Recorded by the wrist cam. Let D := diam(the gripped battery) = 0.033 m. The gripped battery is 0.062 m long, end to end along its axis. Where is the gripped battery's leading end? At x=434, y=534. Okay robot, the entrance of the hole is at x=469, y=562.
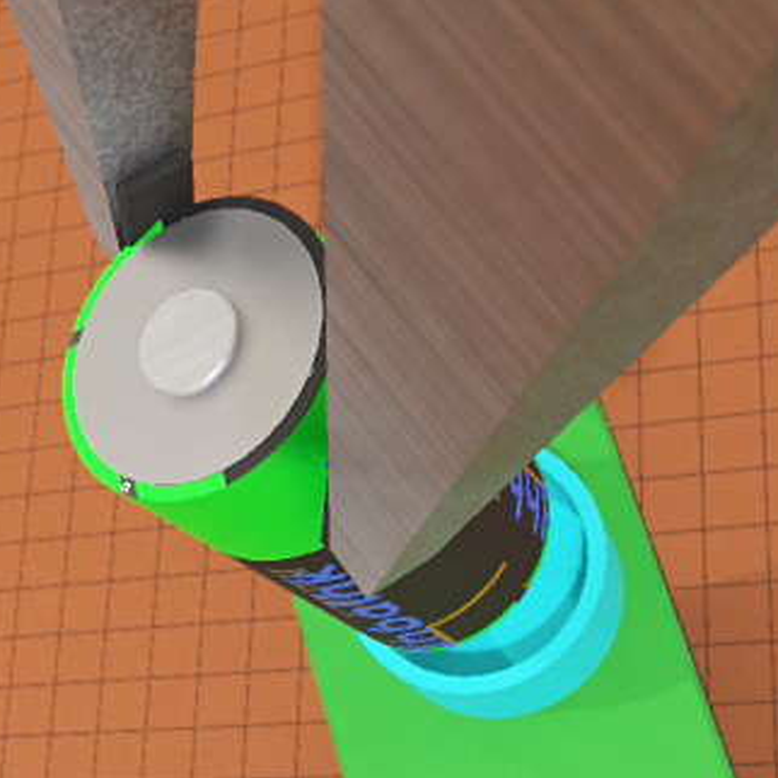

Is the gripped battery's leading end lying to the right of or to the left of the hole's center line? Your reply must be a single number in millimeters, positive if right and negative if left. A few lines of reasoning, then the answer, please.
Tip at x=434, y=534, hole at x=469, y=562
Gap along the axis ≈ 19.6 mm
Pushed straight in, it lands at x=466, y=571
Its miss has a component of 3.8 px left
Scale that way ≈ 6.75 px/mm
Offset = 3.8 / 6.75 = 0.6 mm
Answer: -0.6
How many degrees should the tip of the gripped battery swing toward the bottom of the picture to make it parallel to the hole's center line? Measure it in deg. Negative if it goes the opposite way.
-3
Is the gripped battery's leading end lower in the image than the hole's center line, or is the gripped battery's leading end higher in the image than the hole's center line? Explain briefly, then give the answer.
Tip at x=434, y=534, hole at x=469, y=562
Gap along the axis ≈ 19.6 mm
Pushed straight in, it lands at x=466, y=571
Its miss has a component of 9.2 px toward the bottom of the picture
Scale that way ≈ 6.57 px/mm
Offset = 9.2 / 6.57 = 1.4 mm
Answer: Lower
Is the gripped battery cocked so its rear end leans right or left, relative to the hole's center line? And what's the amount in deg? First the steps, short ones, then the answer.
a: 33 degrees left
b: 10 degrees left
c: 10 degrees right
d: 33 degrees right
Tip at x=434, y=534
50 mm back along its center line: x=247, y=388
If it were straight, that would be at x=321, y=399
The difference has a component of 77.6 px left
At about 9.04 px/mm, that's 77.6 / 9.04 = 8.6 mm
Its rear end leans asin(8.6 / 50) = 10° that way, so its tip points right
Answer: b
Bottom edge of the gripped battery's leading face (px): x=434, y=651
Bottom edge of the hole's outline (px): x=473, y=676
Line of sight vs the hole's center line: 20 degrees
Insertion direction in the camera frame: [0.35, 0.18, 0.92]
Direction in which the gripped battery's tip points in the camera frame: [0.50, 0.22, 0.84]
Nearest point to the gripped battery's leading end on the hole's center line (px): x=438, y=524
